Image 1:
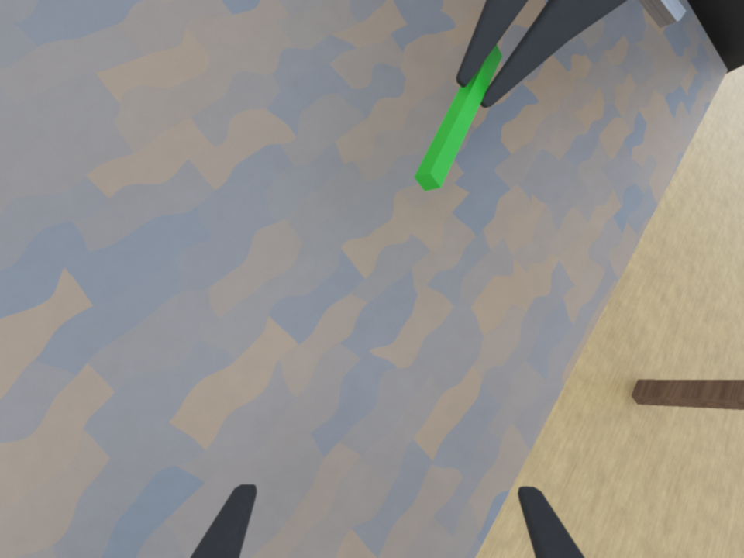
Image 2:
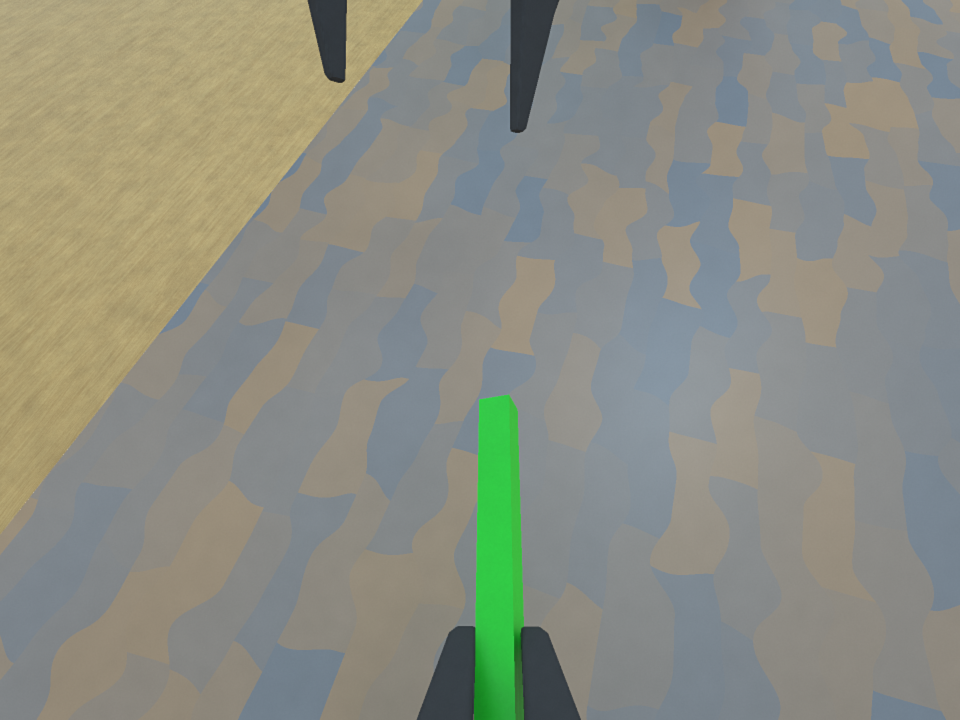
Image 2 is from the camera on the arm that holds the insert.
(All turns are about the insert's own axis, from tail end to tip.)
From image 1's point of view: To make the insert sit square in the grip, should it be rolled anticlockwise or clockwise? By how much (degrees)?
anticlockwise, 17.3°

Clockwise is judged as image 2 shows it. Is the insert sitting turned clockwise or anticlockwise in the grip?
anticlockwise

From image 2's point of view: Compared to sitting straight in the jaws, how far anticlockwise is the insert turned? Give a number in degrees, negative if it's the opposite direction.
17.3

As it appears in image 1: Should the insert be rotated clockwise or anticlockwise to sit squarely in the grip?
anticlockwise
